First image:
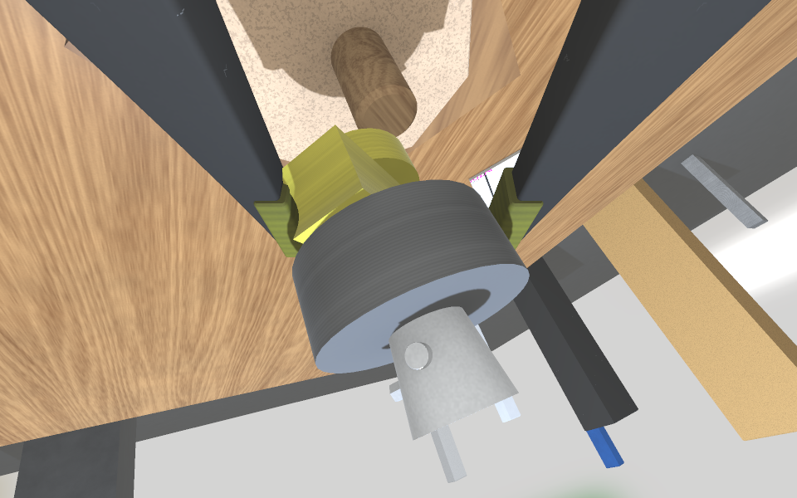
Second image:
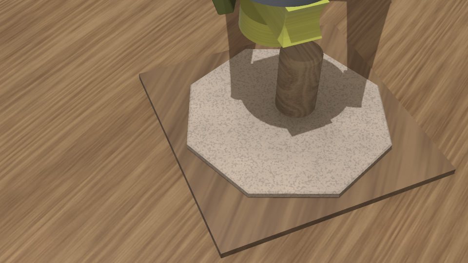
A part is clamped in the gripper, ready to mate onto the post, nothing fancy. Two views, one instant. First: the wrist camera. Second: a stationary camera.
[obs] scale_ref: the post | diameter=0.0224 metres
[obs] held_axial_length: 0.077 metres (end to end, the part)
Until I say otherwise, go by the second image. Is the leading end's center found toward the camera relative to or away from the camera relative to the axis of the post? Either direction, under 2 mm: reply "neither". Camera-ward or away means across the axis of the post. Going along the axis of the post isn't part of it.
toward

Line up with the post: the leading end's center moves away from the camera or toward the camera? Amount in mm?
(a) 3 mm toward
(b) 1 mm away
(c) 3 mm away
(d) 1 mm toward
c
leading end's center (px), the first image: (357, 169)
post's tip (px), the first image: (388, 118)
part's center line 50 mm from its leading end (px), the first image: (418, 308)
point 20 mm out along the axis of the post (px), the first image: (408, 158)
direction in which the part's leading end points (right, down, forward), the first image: [-0.36, -0.81, 0.46]
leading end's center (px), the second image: (271, 24)
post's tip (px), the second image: (301, 49)
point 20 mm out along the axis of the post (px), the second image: (305, 17)
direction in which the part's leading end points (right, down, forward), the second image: [-0.05, 0.65, 0.76]
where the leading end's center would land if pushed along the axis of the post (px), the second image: (270, 50)
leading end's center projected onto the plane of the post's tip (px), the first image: (345, 136)

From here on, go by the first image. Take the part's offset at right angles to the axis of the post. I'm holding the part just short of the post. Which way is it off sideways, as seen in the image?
Left.
